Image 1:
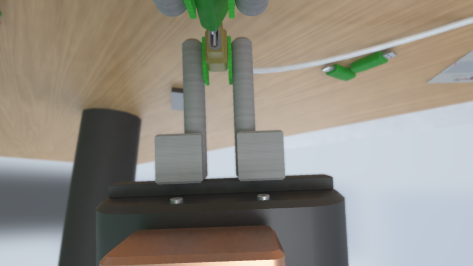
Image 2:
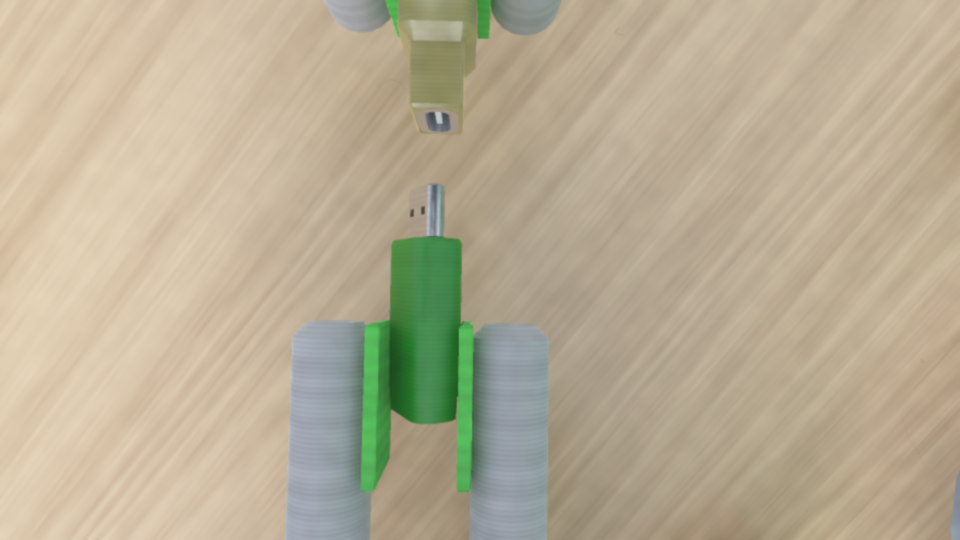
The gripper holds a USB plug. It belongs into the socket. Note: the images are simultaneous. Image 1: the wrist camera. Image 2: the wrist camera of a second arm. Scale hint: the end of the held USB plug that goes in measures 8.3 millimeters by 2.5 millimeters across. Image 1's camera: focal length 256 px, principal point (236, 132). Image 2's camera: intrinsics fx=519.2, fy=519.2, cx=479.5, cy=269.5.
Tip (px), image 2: (426, 187)
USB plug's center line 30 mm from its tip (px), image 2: (422, 412)
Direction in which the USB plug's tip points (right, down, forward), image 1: [-0.01, 0.05, 1.00]
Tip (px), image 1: (216, 24)
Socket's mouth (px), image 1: (214, 36)
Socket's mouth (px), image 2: (438, 122)
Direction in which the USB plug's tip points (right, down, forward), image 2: [0.02, -1.00, 0.01]

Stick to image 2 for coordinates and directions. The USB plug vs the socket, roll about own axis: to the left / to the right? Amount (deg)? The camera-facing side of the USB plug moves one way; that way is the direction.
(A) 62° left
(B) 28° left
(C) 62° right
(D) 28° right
D
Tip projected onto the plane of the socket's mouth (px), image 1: (218, 34)

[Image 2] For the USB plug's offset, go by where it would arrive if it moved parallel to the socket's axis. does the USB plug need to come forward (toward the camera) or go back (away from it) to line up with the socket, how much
forward, 0.8 mm

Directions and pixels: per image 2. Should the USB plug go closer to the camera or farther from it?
Closer
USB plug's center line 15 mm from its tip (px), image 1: (213, 1)

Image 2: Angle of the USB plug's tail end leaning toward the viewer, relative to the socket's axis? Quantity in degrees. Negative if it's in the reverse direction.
0
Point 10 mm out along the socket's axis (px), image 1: (212, 24)
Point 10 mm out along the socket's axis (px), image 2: (437, 197)
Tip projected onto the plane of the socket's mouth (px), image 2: (427, 123)
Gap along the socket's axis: 8.7 mm

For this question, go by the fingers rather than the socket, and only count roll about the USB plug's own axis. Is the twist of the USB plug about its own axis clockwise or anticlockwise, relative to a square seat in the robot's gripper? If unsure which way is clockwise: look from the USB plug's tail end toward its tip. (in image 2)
Clockwise
